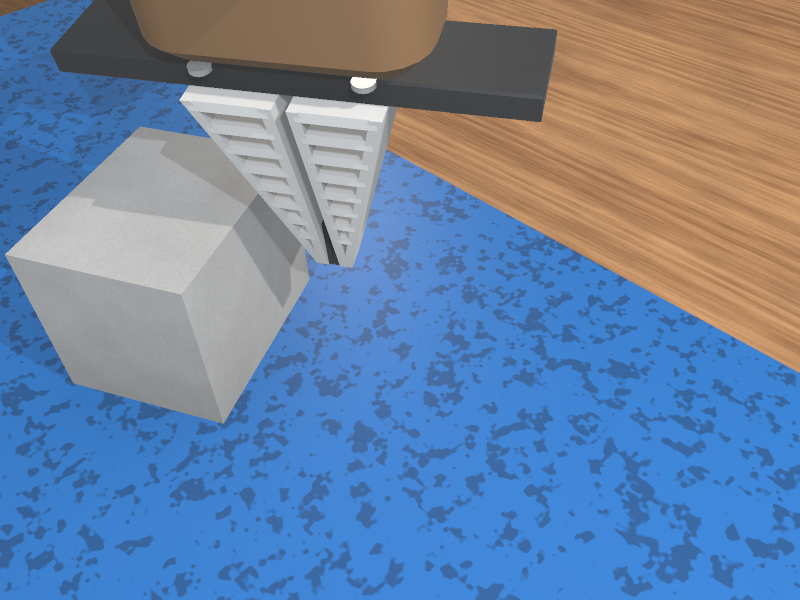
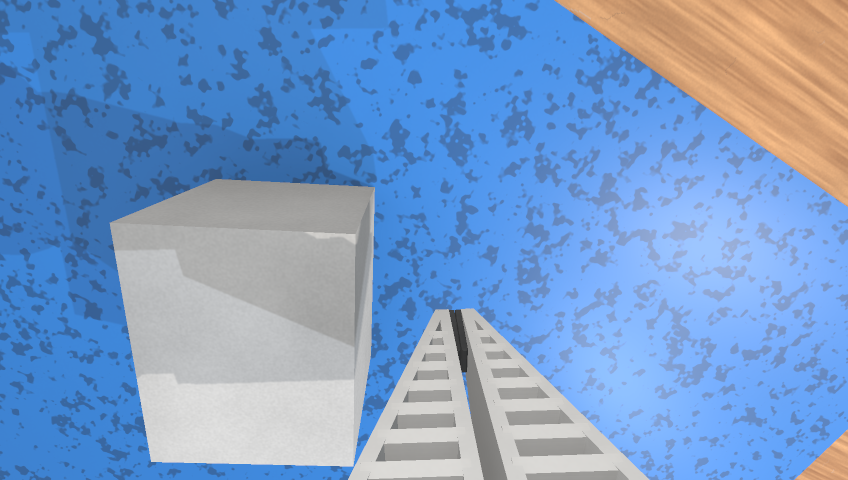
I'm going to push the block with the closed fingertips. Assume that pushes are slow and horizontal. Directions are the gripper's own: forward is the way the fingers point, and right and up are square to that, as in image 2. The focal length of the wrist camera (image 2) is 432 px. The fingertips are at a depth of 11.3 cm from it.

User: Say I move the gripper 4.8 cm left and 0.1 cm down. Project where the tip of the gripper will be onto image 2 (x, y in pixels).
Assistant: (270, 328)

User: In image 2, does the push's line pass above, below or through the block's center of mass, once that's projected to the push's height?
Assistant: Through it

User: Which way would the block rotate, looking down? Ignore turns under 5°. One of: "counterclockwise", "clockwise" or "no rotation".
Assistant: no rotation
